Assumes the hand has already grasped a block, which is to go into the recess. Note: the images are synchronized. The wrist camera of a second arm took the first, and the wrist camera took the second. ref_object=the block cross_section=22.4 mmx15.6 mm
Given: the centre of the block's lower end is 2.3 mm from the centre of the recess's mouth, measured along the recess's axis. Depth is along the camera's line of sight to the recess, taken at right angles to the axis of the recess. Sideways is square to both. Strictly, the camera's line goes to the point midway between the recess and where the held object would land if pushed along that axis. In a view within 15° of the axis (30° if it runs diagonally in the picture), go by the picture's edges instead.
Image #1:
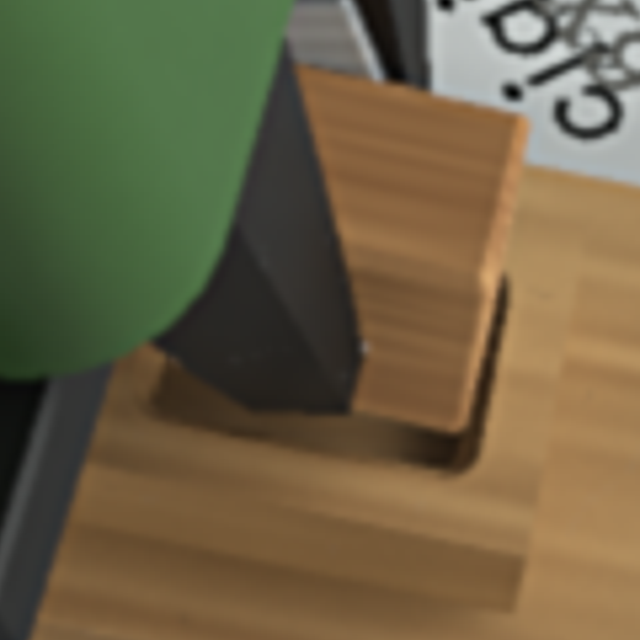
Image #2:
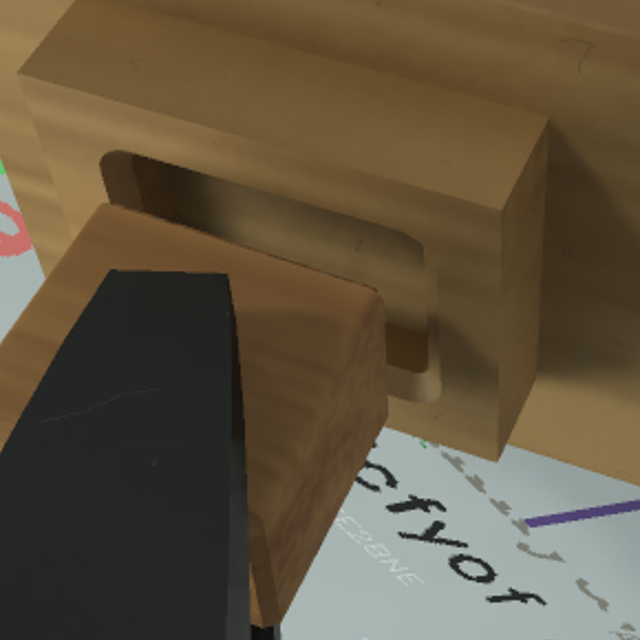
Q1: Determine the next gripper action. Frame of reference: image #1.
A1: Shift the block 1 mm left and 1 mm toward the camera. Then guide it straight in.
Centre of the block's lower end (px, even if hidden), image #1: (336, 317)
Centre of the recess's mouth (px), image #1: (322, 337)
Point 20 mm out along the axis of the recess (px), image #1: (341, 191)
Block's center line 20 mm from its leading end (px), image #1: (356, 169)
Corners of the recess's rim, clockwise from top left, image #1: (194, 217), (492, 277), (455, 463), (147, 398)
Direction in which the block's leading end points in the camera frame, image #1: [-0.04, 0.60, 0.80]
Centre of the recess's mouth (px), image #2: (275, 283)
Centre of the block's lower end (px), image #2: (253, 306)
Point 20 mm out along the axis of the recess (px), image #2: (148, 492)
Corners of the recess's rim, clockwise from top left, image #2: (116, 163), (413, 250), (421, 393), (158, 310)
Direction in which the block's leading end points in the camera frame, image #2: [0.37, -0.78, 0.50]
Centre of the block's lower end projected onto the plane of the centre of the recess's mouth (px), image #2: (266, 285)
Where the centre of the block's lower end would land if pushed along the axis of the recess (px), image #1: (333, 333)

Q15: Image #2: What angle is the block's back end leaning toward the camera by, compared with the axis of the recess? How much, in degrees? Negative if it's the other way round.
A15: 0
